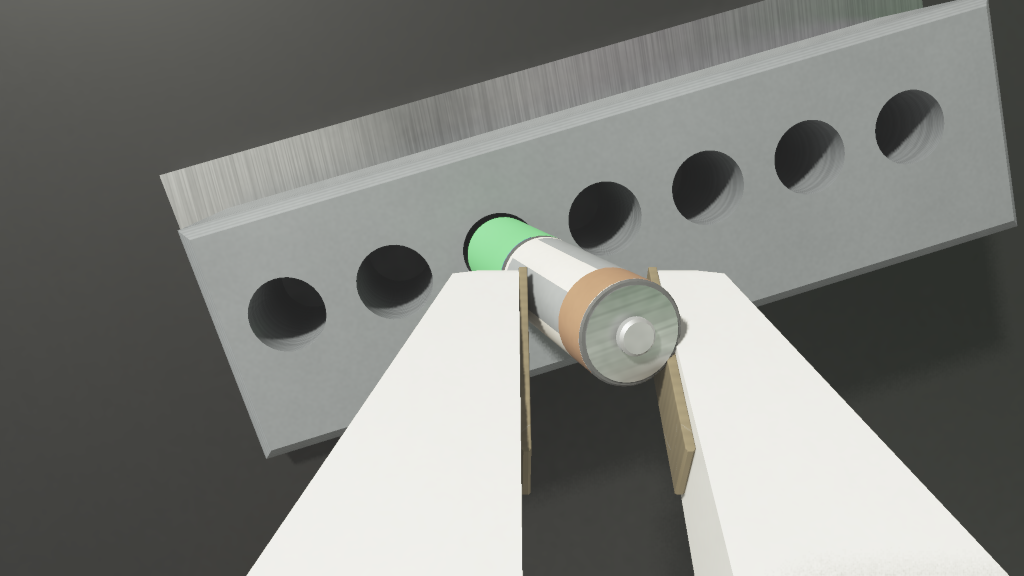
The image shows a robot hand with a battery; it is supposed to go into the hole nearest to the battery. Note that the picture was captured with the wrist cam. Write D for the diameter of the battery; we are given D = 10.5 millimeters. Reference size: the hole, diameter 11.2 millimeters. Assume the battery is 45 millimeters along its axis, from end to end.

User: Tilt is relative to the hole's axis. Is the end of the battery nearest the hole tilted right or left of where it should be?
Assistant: left
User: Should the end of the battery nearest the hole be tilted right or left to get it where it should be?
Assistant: right
